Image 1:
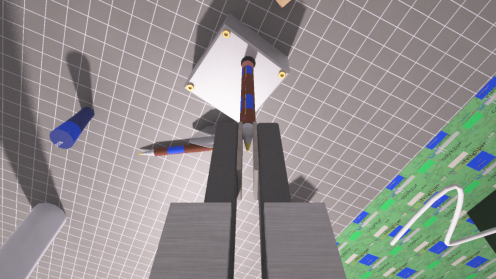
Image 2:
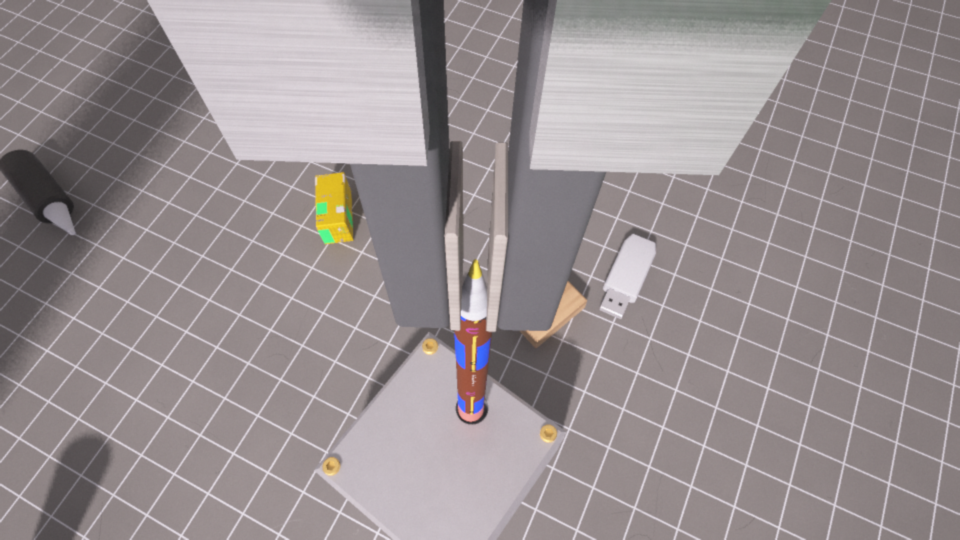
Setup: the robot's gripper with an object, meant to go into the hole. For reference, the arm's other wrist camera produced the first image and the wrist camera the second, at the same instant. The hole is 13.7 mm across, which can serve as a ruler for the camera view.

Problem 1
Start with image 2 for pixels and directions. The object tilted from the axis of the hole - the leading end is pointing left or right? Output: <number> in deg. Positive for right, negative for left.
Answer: -3

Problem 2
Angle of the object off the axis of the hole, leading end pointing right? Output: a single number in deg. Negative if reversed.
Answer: -3

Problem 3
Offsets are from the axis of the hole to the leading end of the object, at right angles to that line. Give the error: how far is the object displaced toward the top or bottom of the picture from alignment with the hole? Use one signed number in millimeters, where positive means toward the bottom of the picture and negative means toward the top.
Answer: +1 mm

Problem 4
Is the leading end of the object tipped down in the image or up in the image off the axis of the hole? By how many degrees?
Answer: 0°
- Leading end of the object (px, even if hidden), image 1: [247, 65]
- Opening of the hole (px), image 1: [248, 63]
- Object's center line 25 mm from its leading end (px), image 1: [247, 76]
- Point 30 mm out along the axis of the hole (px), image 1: [246, 76]
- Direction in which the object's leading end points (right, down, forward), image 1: [0.00, -0.55, 0.84]
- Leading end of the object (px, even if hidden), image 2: [470, 409]
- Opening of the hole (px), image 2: [472, 408]
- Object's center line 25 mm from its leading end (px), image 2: [471, 393]
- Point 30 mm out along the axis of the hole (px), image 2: [468, 389]
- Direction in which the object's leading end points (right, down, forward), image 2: [-0.02, 0.44, 0.90]
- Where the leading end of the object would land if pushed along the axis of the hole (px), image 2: [471, 410]
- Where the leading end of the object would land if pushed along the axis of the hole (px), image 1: [247, 64]

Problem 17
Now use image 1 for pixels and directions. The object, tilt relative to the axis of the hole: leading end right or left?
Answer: Left
